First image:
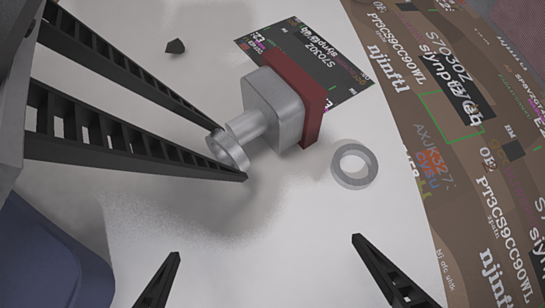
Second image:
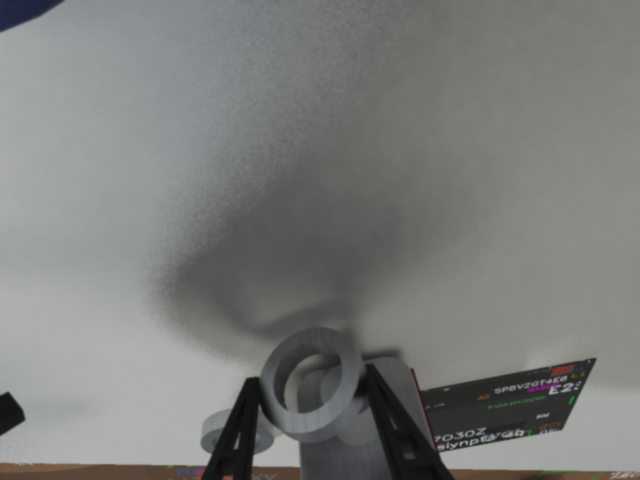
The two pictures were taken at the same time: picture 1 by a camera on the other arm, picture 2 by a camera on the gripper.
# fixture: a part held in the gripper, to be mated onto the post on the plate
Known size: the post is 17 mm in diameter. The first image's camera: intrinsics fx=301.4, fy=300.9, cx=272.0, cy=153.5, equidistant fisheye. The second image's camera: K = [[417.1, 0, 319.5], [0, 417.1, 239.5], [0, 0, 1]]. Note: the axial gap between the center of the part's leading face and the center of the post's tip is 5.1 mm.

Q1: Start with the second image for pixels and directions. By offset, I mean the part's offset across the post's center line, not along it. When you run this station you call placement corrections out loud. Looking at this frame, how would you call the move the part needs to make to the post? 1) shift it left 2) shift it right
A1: 2
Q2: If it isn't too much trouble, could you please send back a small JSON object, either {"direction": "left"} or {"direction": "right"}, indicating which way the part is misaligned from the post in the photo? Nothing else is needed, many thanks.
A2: {"direction": "left"}
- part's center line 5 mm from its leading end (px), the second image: (310, 379)
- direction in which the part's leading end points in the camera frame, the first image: [0.68, -0.63, 0.37]
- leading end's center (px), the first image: (232, 149)
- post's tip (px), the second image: (348, 388)
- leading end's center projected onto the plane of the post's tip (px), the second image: (320, 395)
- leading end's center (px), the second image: (317, 386)
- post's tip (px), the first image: (232, 135)
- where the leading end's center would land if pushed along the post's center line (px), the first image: (239, 144)
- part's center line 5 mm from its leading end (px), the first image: (225, 154)
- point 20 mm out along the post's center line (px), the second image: (336, 351)
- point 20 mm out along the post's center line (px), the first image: (203, 152)
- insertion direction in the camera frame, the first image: [0.81, -0.51, 0.28]
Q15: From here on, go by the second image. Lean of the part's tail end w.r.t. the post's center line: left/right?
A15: left
